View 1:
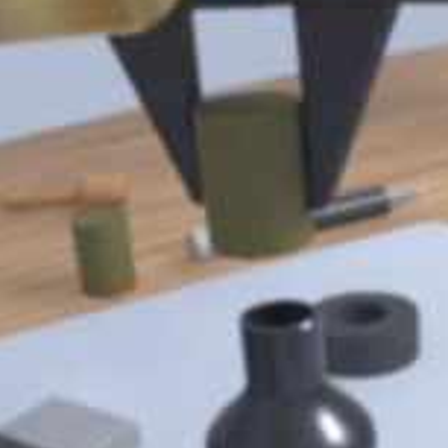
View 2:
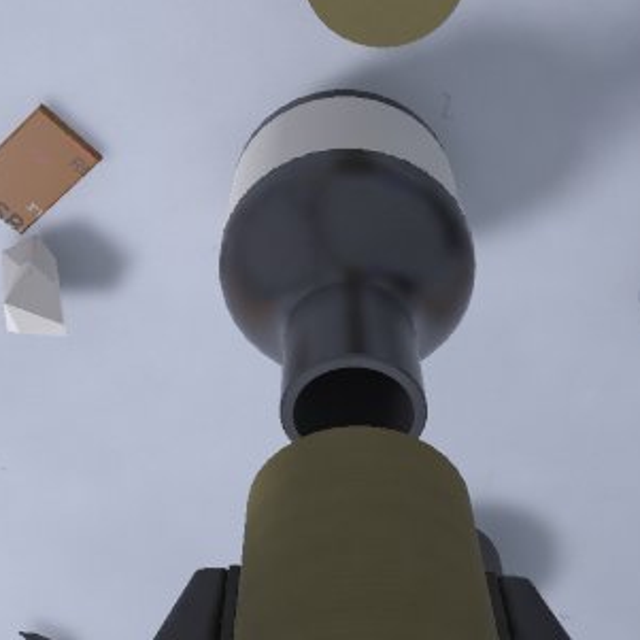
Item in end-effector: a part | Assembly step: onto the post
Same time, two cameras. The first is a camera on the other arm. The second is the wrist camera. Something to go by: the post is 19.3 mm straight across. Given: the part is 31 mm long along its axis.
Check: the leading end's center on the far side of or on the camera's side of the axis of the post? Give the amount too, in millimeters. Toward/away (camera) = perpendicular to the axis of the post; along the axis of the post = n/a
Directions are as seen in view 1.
5.4 mm to the camera's side

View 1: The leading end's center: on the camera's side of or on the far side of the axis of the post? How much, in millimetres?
5.4 mm to the camera's side

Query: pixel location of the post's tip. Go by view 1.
(279,314)

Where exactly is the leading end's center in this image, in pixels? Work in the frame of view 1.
(261,241)

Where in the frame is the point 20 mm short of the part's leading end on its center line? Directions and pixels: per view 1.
(252,154)

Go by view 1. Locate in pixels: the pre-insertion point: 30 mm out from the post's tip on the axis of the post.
(267,190)

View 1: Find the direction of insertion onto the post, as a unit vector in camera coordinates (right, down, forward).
[0.11, 0.89, 0.44]

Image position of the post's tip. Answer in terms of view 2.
(353,415)

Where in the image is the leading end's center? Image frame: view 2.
(358,509)

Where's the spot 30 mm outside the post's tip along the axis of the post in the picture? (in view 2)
(364,638)

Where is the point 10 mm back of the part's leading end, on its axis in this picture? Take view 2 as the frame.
(362,597)

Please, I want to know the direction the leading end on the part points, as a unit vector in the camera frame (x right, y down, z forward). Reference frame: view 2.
[0.03, -0.41, 0.91]

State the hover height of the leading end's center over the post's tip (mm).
20.0

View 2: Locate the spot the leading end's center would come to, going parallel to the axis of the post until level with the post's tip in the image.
(351,379)

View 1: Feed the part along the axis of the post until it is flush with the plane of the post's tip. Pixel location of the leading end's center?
(270,324)
